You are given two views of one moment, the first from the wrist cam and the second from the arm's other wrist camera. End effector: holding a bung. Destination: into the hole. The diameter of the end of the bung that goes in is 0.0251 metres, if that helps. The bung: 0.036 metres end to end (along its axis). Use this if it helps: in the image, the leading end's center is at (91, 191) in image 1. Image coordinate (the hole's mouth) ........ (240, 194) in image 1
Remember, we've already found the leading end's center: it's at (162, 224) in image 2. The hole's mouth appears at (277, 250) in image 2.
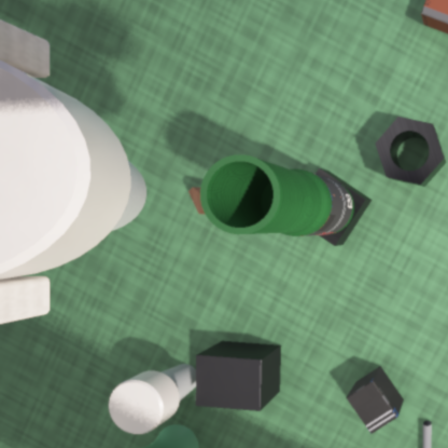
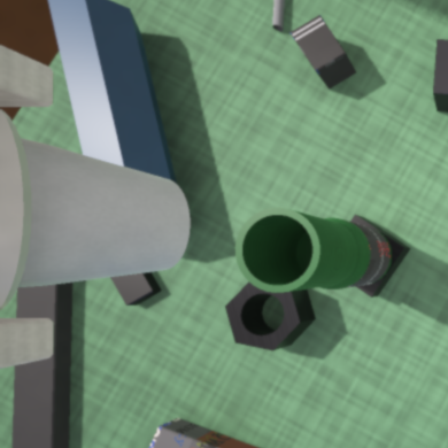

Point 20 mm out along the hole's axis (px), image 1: (198, 188)
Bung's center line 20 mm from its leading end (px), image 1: (15, 178)
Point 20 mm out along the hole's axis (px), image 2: (236, 247)
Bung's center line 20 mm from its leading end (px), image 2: (15, 213)
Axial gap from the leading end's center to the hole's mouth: 47 mm
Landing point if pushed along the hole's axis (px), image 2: (287, 239)
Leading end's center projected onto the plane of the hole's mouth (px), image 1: (230, 204)

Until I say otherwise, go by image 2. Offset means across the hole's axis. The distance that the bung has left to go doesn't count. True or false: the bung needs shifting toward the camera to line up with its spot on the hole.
False

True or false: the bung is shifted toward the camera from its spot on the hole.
True

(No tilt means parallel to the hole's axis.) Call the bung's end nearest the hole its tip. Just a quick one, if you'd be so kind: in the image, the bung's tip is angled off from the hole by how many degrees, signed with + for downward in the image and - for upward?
-3°

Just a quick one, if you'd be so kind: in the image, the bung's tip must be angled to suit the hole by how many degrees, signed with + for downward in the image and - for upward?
+3°

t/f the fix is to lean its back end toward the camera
true

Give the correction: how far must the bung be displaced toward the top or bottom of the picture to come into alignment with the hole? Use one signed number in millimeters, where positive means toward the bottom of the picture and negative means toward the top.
+4 mm

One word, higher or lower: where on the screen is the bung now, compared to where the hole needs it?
higher

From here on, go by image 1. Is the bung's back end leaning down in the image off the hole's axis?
No

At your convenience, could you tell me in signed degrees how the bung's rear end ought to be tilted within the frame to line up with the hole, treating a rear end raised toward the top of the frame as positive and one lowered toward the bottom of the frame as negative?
-3°
